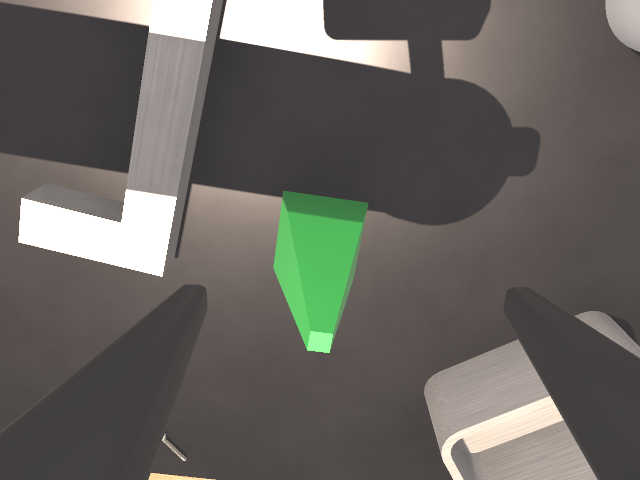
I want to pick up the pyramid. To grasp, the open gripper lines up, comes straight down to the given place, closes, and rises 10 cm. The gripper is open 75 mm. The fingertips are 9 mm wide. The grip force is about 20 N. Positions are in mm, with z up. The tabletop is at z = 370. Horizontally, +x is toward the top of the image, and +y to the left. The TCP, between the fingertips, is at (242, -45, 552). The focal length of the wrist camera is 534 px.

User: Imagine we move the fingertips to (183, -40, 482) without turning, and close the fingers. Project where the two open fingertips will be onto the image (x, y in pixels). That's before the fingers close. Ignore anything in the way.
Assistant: (239, 341) and (420, 342)

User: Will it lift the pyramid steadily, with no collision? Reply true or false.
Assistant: true

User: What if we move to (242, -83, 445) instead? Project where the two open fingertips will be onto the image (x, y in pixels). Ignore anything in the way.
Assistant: (343, 180) and (515, 181)

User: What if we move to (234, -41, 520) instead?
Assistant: (217, 271) and (457, 273)

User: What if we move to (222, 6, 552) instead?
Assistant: (19, 363) and (302, 365)

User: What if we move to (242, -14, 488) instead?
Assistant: (156, 213) and (364, 215)

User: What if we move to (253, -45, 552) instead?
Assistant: (203, 255) and (511, 258)

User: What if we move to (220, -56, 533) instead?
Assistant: (263, 332) and (513, 333)
